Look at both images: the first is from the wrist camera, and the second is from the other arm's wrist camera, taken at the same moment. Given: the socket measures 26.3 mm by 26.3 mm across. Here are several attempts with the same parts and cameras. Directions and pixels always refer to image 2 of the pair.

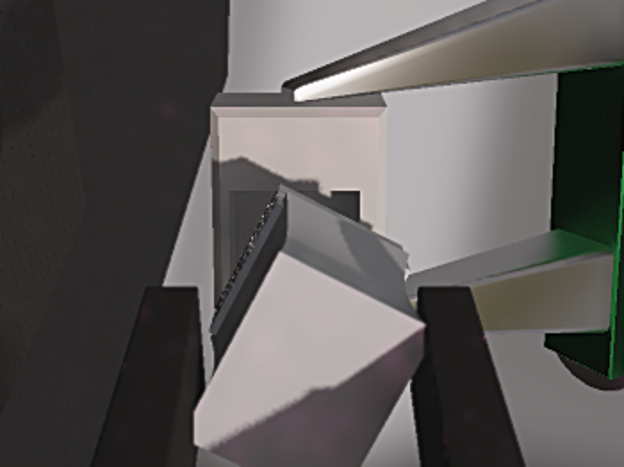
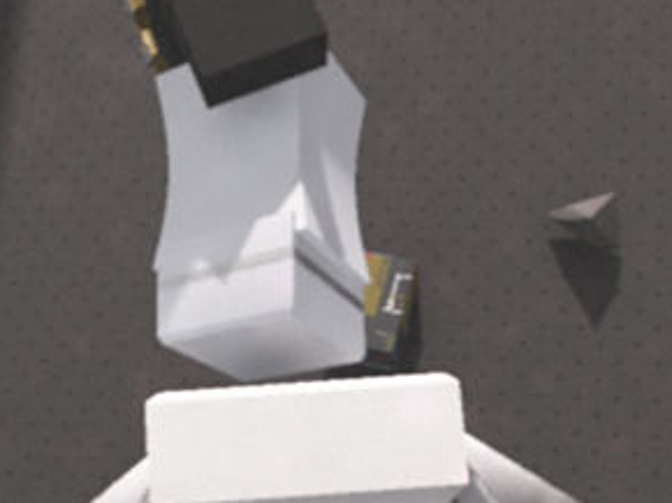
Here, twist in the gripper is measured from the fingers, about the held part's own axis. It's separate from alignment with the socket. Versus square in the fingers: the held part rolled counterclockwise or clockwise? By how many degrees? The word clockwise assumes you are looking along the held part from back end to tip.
clockwise, 27°
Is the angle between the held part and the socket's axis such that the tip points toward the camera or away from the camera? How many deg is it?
0°
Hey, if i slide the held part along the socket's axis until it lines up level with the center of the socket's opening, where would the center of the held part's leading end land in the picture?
[269, 409]

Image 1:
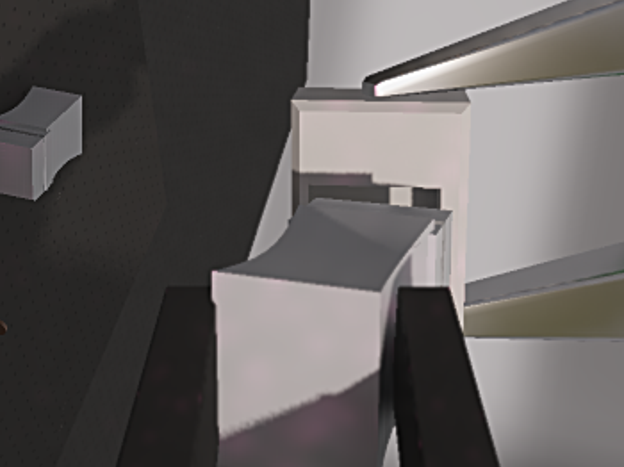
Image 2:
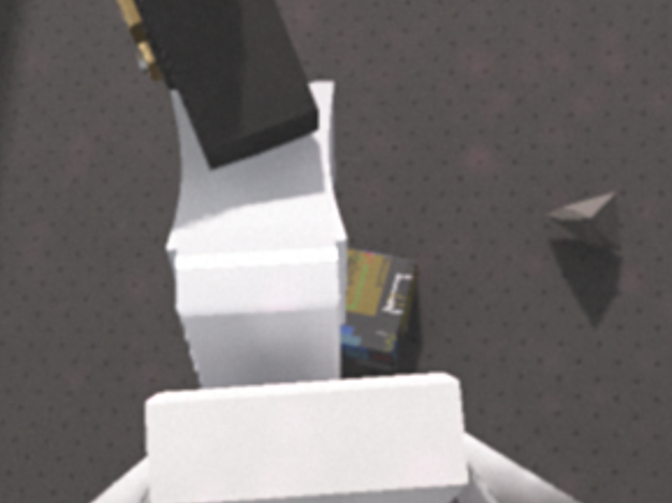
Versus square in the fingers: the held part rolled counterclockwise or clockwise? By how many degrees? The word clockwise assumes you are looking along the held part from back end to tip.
0°
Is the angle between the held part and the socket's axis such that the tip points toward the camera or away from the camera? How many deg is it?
toward, 14°
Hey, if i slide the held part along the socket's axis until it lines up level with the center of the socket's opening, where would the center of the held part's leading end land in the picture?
[269, 411]

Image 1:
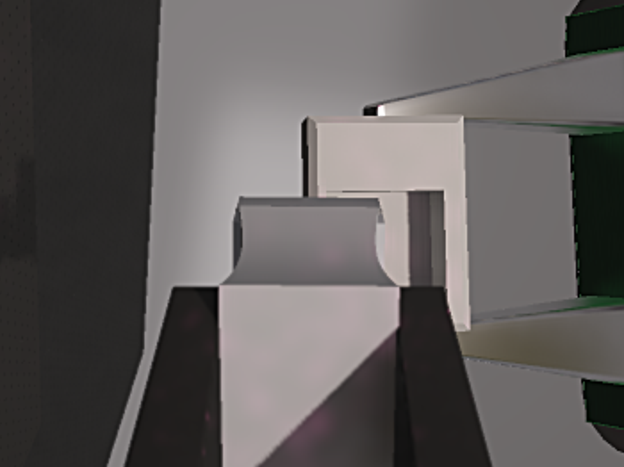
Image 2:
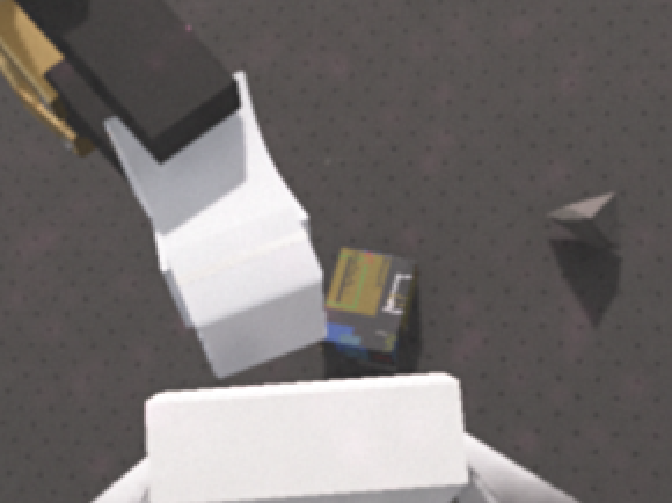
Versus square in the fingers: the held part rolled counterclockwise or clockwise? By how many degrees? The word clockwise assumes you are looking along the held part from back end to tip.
clockwise, 1°
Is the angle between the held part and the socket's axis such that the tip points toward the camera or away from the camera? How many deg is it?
toward, 7°
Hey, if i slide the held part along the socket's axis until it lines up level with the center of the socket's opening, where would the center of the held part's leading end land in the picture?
[274, 438]

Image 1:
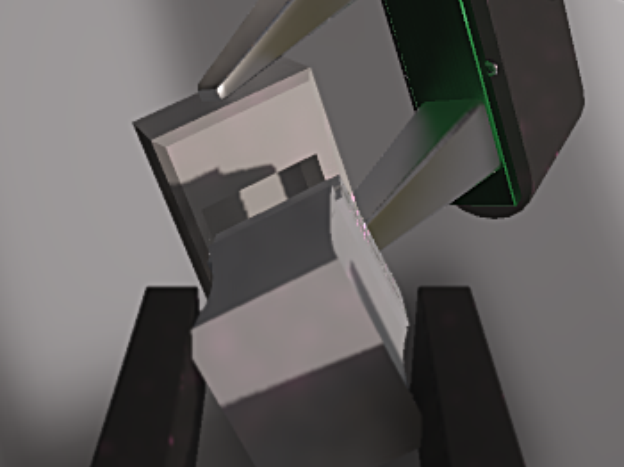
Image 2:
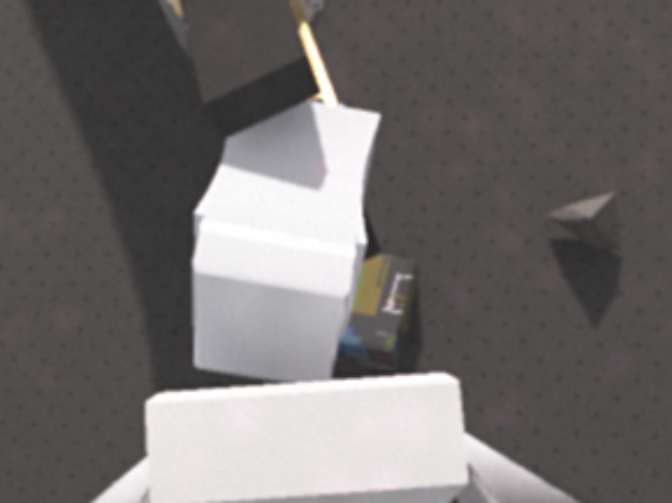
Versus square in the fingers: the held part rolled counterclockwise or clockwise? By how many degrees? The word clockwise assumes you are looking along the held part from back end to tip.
counterclockwise, 27°
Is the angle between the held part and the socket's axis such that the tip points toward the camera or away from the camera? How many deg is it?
toward, 21°
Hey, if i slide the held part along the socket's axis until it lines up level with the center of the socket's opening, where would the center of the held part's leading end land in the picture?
[270, 414]

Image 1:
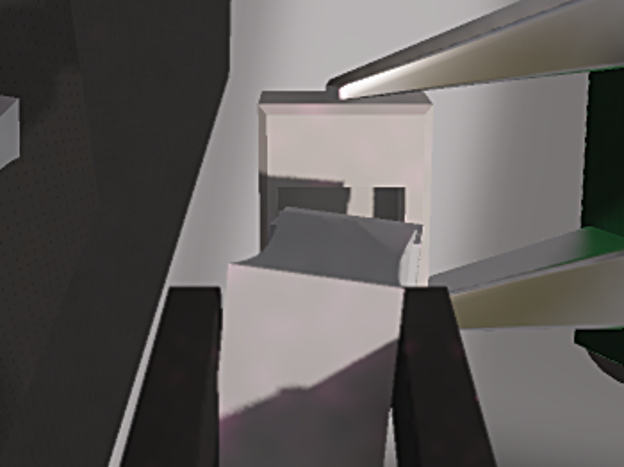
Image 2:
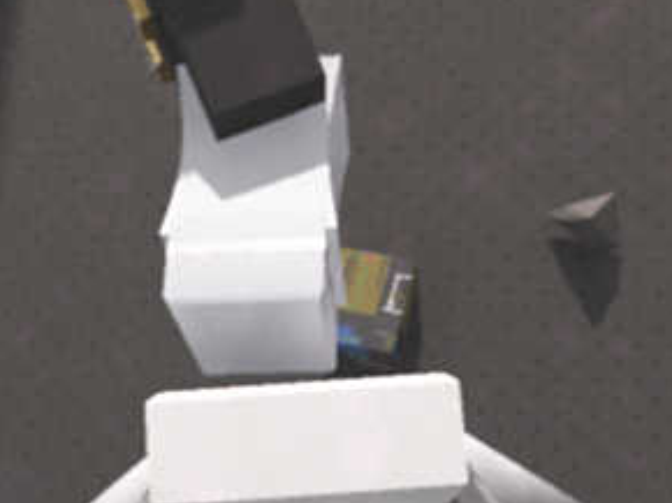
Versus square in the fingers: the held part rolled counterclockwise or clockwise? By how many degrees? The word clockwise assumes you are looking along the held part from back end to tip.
clockwise, 6°
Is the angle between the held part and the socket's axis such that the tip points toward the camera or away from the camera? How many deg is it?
toward, 9°
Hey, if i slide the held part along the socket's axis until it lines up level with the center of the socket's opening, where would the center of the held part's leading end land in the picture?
[260, 413]
